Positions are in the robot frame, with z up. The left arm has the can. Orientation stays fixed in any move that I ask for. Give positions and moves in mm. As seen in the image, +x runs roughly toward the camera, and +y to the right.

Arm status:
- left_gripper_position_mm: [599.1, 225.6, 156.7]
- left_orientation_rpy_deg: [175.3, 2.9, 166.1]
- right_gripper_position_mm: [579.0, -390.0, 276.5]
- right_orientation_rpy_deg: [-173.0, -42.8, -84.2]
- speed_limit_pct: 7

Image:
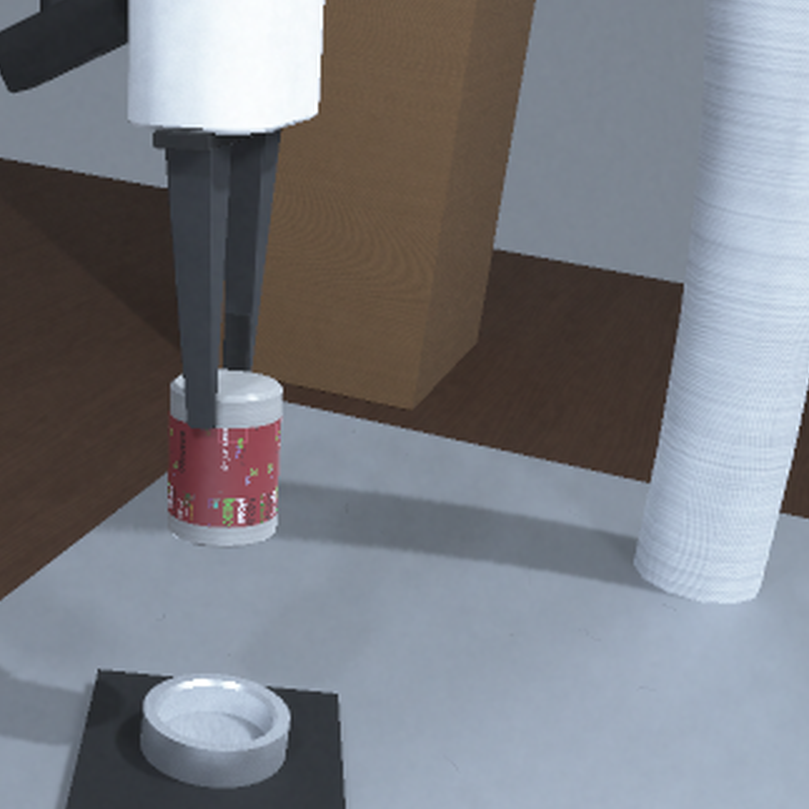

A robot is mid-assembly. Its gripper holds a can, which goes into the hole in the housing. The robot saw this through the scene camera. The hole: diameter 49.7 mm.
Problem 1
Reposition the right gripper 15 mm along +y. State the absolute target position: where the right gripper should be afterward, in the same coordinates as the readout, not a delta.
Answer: [579.0, -375.0, 276.5]

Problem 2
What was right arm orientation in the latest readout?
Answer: [-173.0, -42.8, -84.2]
